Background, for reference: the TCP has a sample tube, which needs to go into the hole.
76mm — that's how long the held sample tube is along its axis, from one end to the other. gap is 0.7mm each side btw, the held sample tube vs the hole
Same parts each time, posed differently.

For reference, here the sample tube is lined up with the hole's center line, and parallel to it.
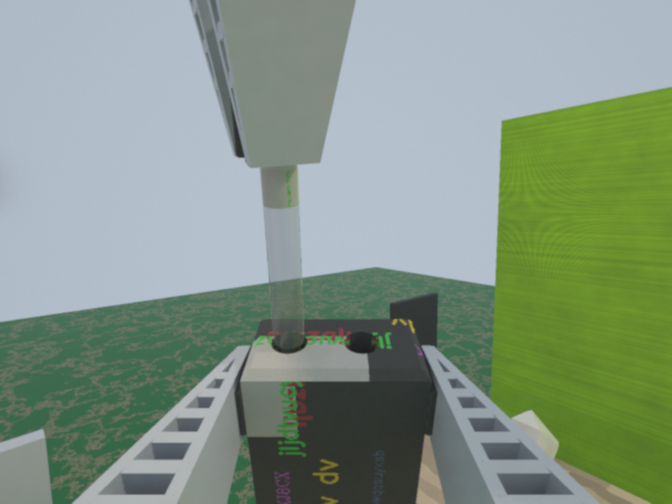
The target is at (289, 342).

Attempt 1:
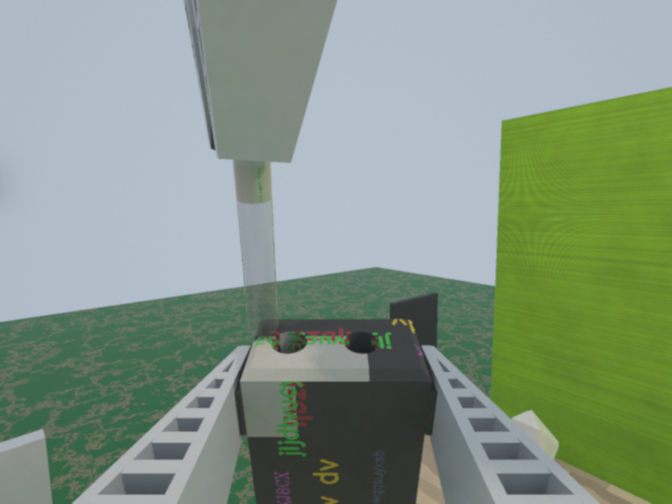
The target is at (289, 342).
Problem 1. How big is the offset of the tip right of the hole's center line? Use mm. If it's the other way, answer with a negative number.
-6.6
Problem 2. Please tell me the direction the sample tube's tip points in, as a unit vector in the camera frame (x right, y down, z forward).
[-0.03, 0.89, 0.45]

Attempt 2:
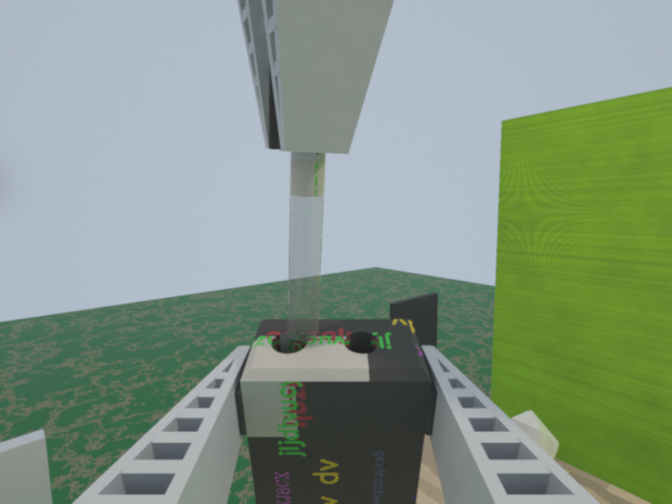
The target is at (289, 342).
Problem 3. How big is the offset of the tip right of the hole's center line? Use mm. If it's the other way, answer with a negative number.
3.6
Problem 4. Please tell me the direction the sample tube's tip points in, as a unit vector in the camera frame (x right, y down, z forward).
[-0.05, 0.96, 0.28]

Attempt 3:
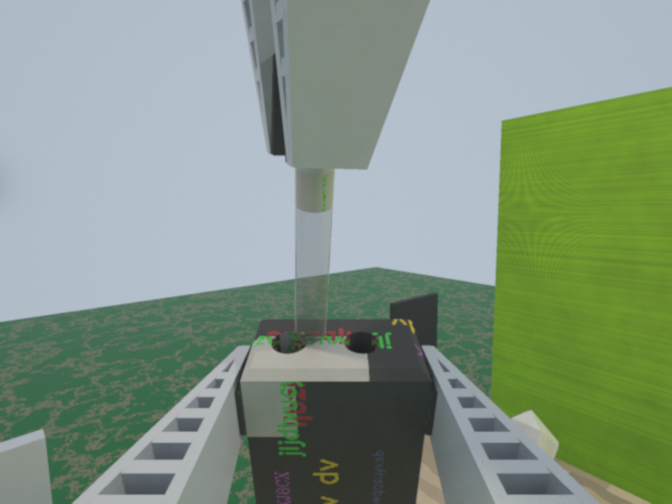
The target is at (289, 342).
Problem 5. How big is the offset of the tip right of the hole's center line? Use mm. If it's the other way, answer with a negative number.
5.7
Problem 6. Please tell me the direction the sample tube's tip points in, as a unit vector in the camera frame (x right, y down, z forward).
[-0.05, 0.86, 0.52]

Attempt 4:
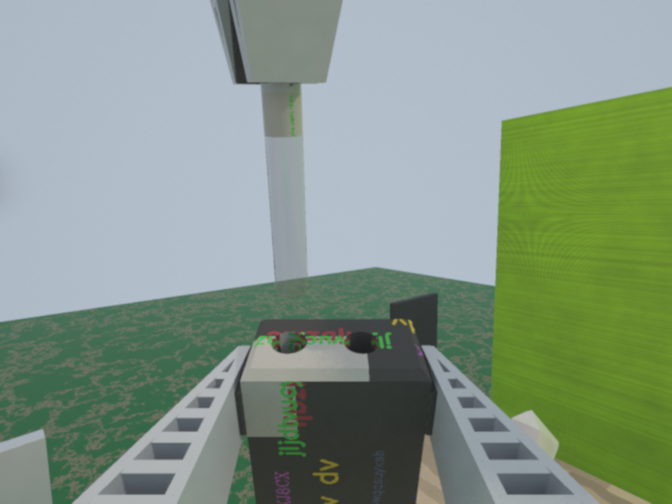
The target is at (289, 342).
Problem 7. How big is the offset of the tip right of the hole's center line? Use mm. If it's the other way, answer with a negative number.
1.4
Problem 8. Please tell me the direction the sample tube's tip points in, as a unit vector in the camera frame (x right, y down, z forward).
[0.00, 0.92, 0.39]

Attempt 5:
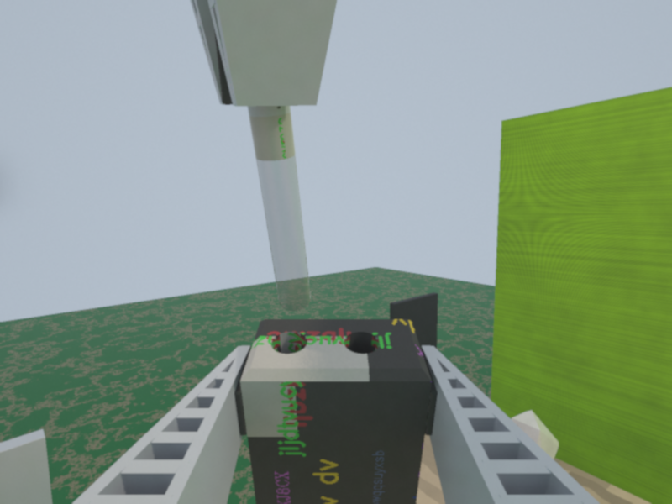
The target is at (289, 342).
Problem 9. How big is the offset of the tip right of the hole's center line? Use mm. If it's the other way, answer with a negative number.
2.1
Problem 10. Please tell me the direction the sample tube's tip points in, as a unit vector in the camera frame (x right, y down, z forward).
[0.06, 0.88, 0.48]

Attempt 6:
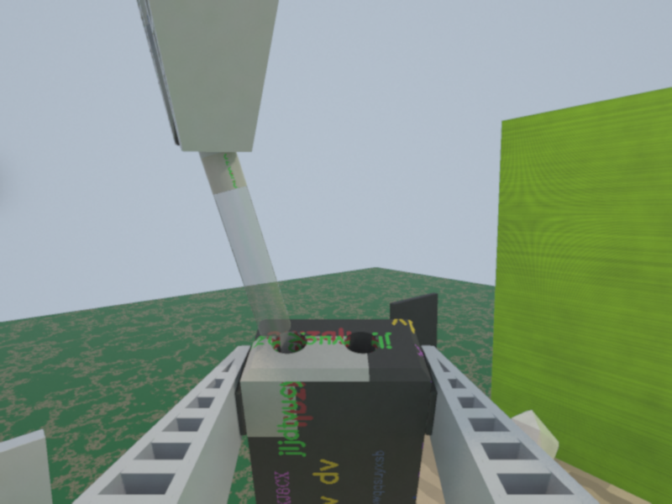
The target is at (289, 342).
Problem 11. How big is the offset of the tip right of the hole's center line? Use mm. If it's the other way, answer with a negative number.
-3.1
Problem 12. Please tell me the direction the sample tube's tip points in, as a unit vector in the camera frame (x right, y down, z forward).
[0.26, 0.94, 0.23]

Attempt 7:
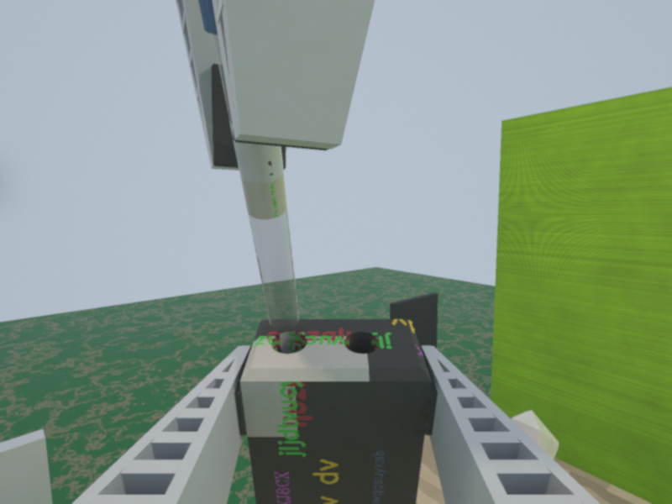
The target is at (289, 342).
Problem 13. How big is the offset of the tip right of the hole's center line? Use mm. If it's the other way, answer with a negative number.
-1.0
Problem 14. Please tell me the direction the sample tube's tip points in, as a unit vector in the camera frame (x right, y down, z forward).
[0.00, 0.74, 0.67]
